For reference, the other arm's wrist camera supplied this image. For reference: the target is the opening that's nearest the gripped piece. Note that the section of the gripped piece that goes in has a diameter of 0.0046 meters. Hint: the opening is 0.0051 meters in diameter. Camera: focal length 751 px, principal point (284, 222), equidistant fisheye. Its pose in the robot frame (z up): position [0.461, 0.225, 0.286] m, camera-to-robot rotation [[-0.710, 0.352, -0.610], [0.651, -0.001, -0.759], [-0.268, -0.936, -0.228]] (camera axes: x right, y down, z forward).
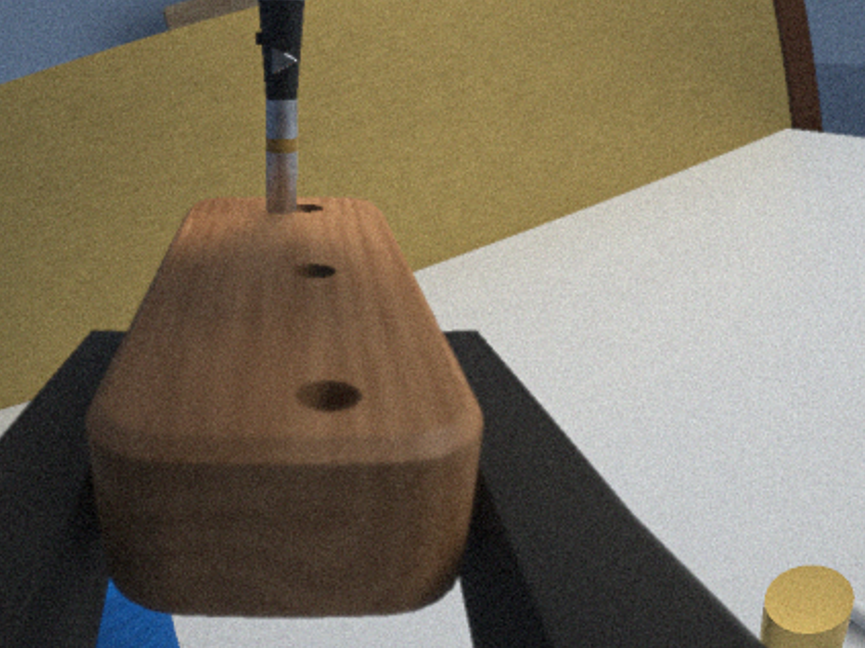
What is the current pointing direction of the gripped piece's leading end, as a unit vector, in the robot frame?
[0.18, -0.20, -0.96]
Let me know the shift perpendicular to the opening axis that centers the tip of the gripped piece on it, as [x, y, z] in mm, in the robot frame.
[-3.9, 1.1, -1.0]
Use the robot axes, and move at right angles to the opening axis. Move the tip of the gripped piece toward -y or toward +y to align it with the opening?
+y
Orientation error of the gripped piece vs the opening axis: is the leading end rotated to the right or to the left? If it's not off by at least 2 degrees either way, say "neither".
neither
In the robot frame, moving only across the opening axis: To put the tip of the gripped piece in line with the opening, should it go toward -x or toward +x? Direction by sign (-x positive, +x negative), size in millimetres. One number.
4
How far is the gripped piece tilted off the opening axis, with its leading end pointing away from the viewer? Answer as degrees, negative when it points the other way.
0.0
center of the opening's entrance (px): (306, 208)
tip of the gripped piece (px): (281, 210)
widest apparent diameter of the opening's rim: 34 px
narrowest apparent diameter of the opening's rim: 8 px
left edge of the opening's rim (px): (289, 207)
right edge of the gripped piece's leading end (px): (296, 210)
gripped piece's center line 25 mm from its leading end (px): (281, 40)
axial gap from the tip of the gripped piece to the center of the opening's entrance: 0 mm
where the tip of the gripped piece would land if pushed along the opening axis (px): (281, 211)
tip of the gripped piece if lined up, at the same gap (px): (306, 207)
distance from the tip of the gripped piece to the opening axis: 4 mm
